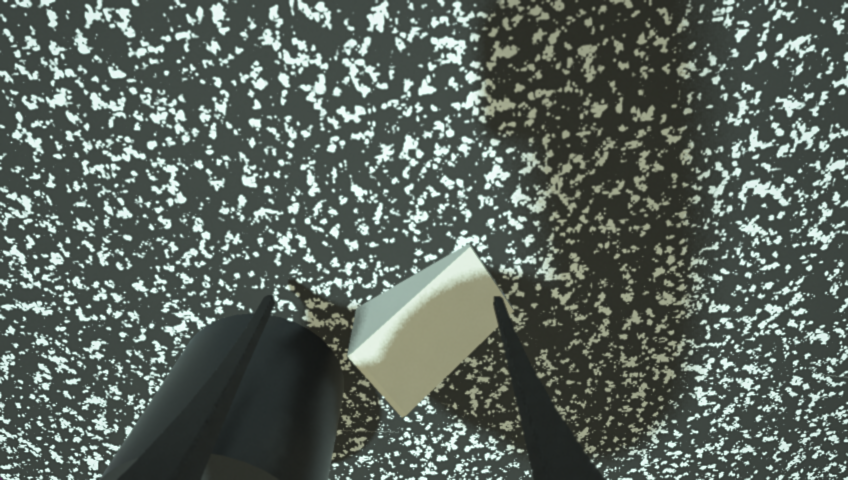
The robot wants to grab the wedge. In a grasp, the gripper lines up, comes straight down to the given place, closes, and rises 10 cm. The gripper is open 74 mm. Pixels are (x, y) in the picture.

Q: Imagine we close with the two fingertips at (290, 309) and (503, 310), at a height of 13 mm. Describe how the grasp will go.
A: It slips out of the fingers as they lift.
